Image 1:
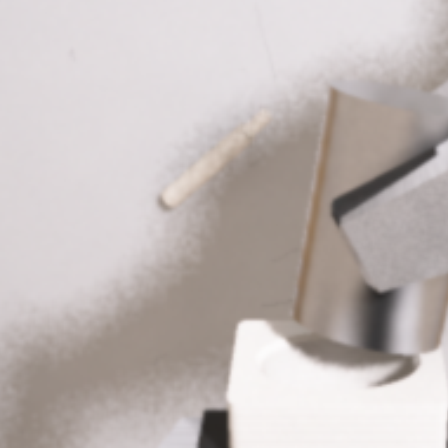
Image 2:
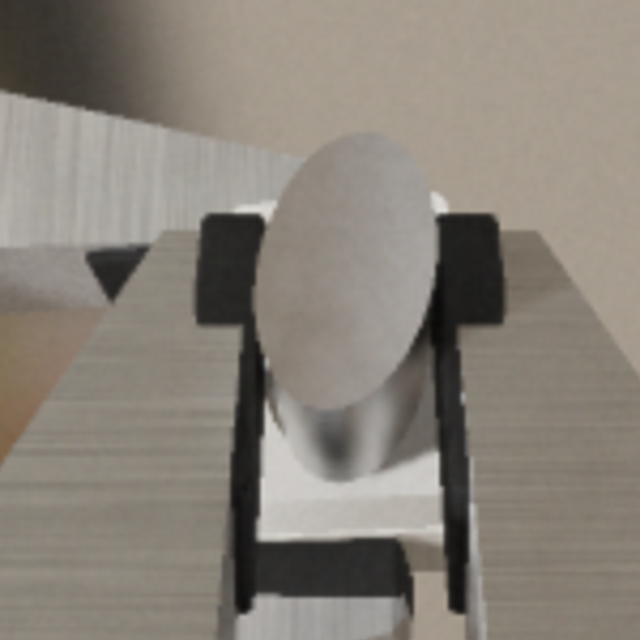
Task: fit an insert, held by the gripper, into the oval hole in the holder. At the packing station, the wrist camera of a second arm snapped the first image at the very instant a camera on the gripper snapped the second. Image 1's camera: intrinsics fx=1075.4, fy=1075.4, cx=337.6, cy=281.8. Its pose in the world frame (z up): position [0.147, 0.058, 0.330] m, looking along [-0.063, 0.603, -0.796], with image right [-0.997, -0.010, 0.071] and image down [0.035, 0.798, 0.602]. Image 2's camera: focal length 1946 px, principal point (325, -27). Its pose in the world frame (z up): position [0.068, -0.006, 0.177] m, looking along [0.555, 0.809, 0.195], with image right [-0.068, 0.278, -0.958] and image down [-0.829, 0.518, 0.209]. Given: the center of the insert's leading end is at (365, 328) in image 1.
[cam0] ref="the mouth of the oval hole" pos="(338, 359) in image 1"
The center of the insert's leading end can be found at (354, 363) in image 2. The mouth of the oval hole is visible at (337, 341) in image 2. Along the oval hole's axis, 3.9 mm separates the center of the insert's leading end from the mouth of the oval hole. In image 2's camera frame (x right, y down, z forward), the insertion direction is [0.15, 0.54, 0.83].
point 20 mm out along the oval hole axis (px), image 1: (338, 230)
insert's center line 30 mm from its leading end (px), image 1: (406, 118)
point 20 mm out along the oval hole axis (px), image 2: (303, 249)
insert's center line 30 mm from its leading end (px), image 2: (346, 275)
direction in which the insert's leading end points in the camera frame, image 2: [0.03, 0.40, 0.91]
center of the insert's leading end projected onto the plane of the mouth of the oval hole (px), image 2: (359, 379)
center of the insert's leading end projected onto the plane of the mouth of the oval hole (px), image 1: (364, 351)
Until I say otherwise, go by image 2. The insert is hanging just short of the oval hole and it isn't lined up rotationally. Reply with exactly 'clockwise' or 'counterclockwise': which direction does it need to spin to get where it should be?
counterclockwise
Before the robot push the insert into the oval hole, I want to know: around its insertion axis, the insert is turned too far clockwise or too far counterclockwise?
Too far clockwise
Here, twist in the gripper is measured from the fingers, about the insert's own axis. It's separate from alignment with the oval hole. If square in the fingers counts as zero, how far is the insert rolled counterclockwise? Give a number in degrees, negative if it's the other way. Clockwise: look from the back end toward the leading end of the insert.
-12
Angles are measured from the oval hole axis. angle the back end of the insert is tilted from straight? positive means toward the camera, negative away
+11°
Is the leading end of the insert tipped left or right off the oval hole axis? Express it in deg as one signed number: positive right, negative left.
-3
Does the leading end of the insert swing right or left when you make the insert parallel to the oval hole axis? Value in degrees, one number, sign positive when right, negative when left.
3
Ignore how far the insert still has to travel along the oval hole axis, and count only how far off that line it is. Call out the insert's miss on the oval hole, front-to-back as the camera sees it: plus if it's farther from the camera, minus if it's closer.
-4.2 mm
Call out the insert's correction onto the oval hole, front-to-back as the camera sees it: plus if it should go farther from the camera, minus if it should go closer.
+4.2 mm
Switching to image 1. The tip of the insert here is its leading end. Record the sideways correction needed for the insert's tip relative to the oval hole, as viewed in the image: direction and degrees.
Right, 9°
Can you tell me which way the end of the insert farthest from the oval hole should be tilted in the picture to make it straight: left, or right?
Left
